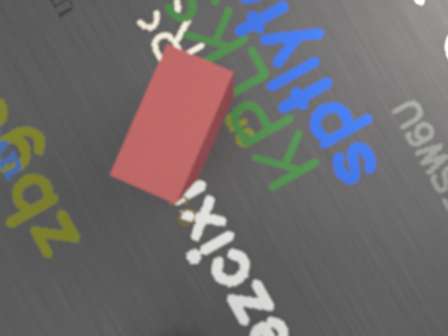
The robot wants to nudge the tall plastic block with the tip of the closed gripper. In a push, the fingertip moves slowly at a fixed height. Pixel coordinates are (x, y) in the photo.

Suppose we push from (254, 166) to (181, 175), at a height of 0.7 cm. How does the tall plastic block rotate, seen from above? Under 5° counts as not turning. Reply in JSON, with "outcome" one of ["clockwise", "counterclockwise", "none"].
{"outcome": "clockwise"}
